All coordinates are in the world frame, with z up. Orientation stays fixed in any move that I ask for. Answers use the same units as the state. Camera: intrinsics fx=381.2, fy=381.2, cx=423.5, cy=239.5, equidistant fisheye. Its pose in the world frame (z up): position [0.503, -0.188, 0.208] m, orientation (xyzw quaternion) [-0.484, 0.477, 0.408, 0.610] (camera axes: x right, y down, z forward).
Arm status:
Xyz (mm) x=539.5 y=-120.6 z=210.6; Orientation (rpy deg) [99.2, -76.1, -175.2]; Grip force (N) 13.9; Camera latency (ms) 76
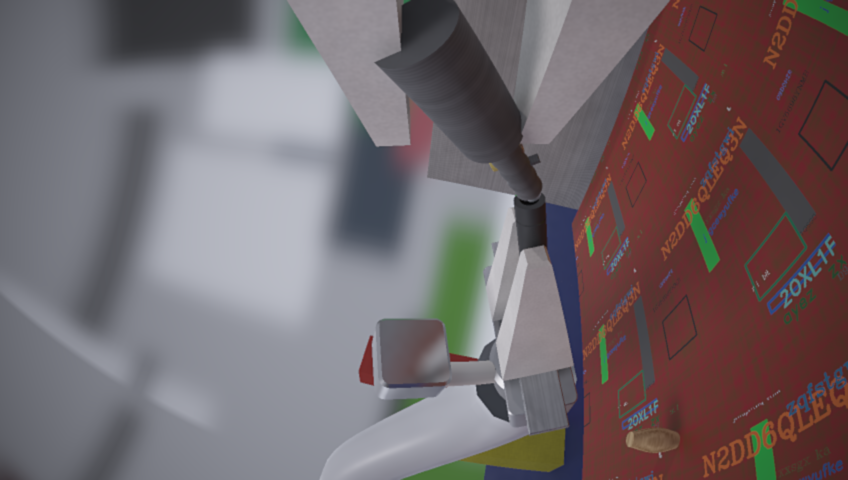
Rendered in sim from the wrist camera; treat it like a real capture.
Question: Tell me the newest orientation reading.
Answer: [99.2, -76.1, -175.2]
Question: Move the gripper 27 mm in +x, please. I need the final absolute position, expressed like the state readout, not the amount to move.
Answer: x=566.5 y=-120.6 z=210.6
